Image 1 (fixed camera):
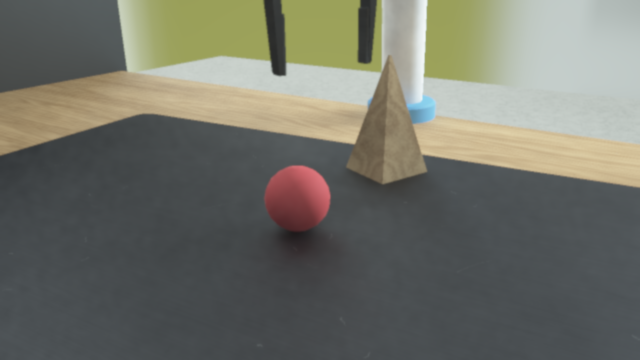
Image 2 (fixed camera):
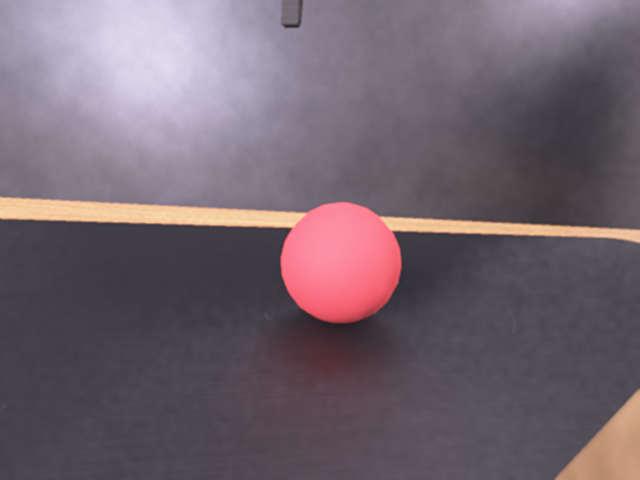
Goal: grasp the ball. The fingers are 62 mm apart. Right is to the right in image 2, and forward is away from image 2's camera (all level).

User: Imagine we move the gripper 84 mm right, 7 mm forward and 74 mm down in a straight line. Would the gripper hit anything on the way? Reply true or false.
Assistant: false
